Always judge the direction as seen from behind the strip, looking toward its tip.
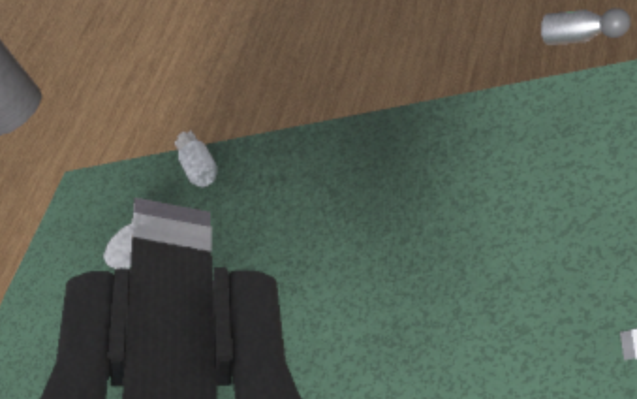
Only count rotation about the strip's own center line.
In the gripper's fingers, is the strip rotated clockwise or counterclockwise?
Clockwise
